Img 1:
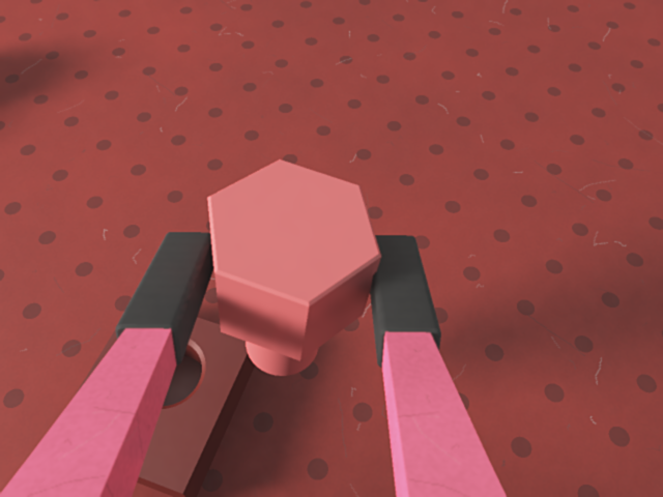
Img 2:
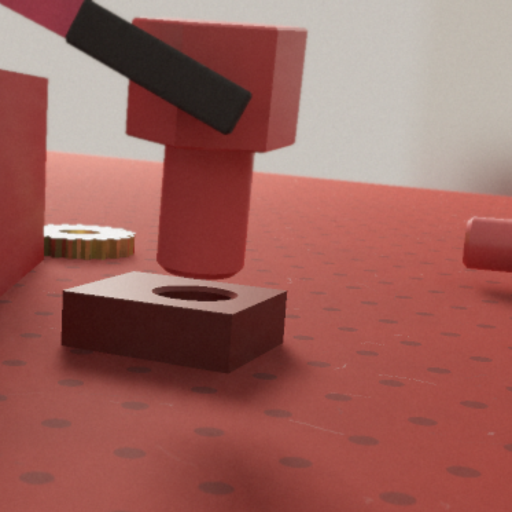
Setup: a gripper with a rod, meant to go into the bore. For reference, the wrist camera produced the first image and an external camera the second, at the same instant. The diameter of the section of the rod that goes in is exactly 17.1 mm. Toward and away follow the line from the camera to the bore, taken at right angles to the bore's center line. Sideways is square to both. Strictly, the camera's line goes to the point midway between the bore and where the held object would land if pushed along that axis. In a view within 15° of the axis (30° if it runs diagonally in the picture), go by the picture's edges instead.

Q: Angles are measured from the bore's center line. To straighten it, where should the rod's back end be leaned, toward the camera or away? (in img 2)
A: It should be leaned away from the camera.
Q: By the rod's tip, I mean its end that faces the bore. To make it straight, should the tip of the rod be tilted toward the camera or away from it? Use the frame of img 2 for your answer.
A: The tip should be tilted 6° toward the camera.
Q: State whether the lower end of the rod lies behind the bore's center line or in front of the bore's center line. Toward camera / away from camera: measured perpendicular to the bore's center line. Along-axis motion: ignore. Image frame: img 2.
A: in front
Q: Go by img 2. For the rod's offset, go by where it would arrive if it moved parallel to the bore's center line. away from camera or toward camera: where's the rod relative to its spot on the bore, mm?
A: toward camera, 29.5 mm
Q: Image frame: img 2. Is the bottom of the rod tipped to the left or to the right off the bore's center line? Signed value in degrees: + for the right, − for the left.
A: -1
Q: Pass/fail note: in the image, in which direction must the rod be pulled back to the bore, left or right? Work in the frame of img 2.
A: Left
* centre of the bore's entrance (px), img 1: (166, 370)
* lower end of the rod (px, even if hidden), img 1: (282, 344)
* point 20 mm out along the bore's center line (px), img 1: (145, 335)
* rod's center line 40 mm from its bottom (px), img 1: (291, 246)
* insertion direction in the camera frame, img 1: [-0.01, 0.56, 0.83]
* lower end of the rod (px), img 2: (199, 270)
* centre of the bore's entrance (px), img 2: (194, 292)
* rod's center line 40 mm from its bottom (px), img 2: (217, 59)
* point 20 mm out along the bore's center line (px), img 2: (200, 204)
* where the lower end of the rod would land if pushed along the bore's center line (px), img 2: (196, 319)
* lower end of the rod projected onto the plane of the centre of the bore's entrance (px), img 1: (284, 360)
